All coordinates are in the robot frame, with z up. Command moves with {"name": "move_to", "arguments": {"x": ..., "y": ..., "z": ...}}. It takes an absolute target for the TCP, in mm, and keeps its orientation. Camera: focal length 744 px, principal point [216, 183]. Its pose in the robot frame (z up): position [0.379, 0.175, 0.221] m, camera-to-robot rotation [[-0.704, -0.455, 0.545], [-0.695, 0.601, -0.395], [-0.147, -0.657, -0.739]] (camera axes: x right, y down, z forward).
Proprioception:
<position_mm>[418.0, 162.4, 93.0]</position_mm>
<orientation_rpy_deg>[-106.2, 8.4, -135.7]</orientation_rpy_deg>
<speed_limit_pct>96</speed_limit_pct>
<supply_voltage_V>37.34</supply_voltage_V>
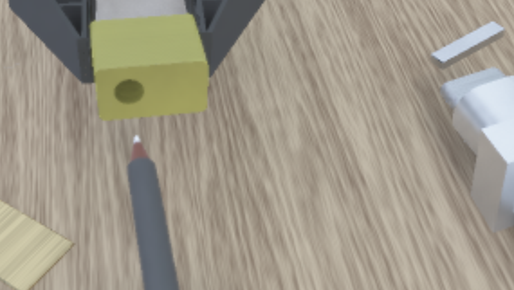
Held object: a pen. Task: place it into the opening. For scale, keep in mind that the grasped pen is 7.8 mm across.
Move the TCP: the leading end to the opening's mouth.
{"name": "move_to", "arguments": {"x": 437.5, "y": 149.1, "z": 90.0}}
